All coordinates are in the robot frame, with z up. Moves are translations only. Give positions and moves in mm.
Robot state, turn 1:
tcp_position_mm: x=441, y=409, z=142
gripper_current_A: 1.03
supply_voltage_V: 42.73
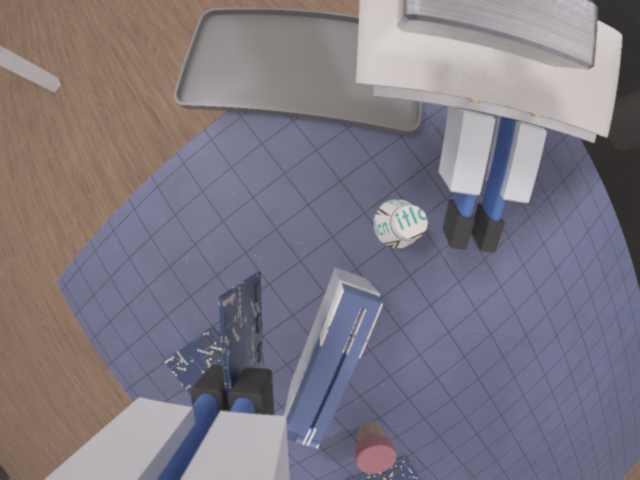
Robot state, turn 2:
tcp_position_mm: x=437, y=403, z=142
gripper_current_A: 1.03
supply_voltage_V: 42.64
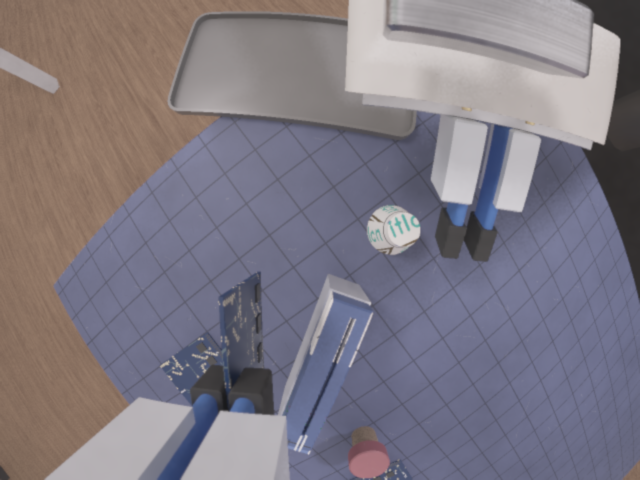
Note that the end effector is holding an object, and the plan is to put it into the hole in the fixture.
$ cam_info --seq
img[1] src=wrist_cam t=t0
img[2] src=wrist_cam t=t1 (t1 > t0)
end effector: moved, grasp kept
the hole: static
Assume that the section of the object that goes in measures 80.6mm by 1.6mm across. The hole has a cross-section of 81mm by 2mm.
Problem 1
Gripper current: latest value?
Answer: 1.03 A
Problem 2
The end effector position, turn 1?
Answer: x=441, y=409, z=142
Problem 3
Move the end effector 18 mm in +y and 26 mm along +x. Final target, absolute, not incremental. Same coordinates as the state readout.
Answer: x=463, y=421, z=142
